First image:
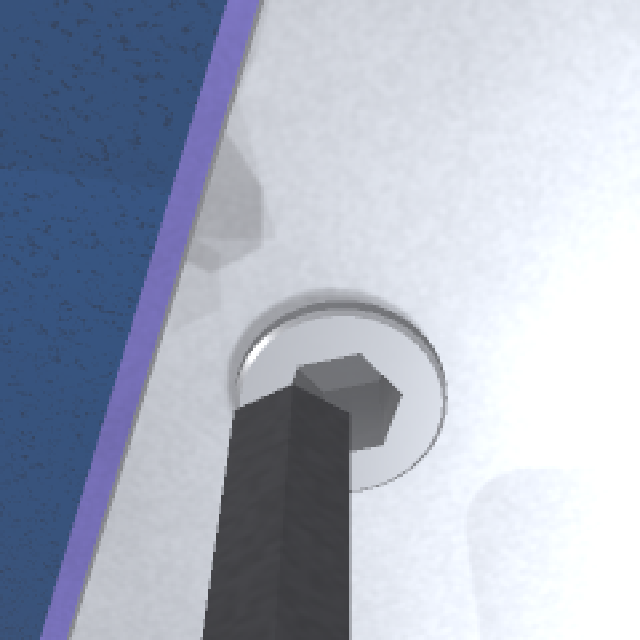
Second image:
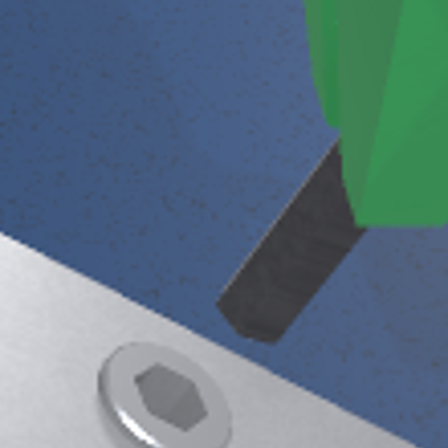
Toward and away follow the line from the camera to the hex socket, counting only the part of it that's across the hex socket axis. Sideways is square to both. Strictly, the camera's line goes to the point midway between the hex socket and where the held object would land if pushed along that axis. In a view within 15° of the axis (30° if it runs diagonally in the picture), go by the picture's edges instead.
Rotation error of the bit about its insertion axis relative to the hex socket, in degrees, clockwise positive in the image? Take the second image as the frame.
-16

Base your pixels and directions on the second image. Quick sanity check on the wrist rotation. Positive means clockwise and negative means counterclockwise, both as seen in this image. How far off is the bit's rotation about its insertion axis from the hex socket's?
-16°

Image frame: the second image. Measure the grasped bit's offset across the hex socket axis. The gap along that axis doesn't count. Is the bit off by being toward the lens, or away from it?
Away from the lens, 4.9 mm.

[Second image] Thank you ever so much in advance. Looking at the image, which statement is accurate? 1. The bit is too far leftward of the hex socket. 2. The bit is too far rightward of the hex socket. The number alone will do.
2
